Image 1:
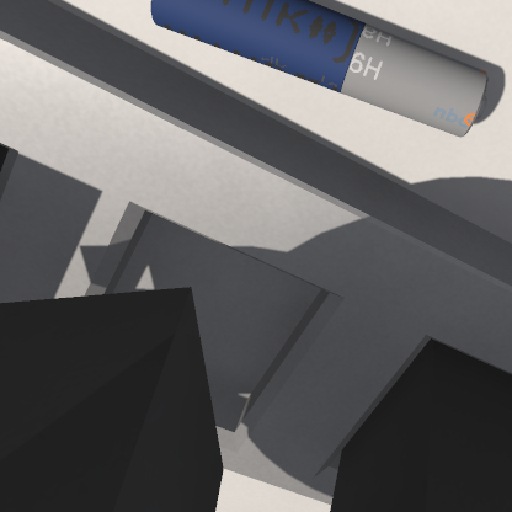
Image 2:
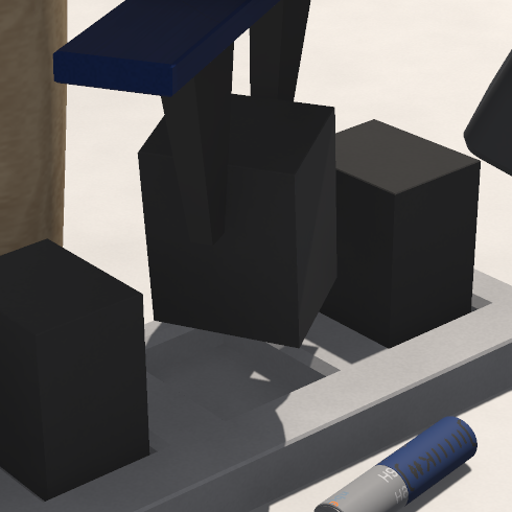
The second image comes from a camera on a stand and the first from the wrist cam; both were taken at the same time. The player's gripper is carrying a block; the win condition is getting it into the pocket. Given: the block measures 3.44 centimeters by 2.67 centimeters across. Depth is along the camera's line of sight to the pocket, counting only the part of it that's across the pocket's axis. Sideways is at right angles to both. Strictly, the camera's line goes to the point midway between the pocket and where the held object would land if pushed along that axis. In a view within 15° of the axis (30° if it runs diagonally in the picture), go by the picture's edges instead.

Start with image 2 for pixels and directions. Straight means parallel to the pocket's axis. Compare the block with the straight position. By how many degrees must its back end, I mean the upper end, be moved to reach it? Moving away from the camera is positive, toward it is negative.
+9.8°
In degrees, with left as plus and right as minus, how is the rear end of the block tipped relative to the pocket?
+2.1°
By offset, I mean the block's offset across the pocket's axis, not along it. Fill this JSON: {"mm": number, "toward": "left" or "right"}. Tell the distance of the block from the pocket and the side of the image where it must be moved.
{"mm": 5.0, "toward": "left"}
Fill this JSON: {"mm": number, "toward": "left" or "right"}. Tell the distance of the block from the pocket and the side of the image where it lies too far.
{"mm": 5.0, "toward": "right"}
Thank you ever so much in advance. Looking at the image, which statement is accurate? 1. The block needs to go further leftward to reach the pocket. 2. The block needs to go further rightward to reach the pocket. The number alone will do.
1
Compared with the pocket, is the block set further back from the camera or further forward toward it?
Further back
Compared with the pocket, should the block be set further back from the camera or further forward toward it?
Further forward
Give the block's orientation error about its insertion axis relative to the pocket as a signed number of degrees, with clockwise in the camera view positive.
-29.8°
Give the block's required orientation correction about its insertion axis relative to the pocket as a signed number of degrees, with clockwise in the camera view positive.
29.8°
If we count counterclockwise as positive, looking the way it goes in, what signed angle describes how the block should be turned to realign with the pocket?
-29.8°
